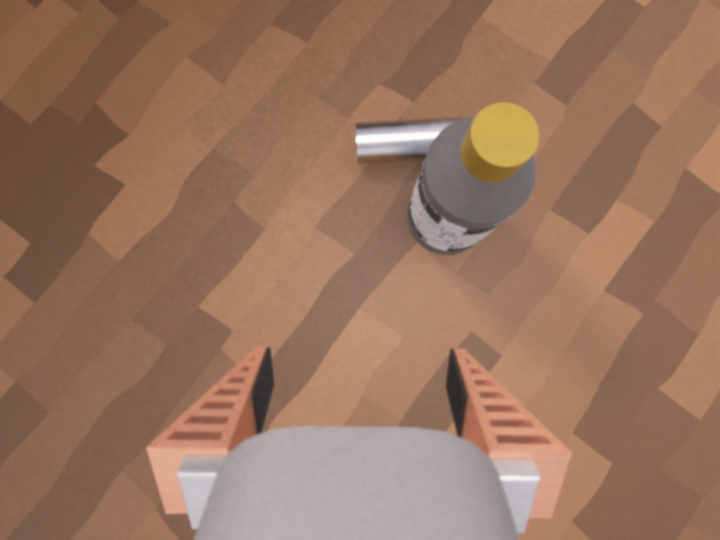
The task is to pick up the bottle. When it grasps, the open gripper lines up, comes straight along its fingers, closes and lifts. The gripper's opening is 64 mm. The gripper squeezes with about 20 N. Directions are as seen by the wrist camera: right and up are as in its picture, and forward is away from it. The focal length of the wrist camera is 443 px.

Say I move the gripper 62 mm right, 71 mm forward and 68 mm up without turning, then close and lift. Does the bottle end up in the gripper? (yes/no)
yes

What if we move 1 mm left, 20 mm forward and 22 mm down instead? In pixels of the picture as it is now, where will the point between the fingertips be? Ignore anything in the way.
(356, 408)

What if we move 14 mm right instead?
(399, 366)

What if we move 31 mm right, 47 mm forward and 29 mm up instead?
(426, 284)

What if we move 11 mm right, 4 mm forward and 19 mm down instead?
(388, 415)

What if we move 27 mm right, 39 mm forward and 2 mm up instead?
(419, 343)

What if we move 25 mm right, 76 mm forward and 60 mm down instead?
(405, 448)

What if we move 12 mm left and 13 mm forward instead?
(328, 359)
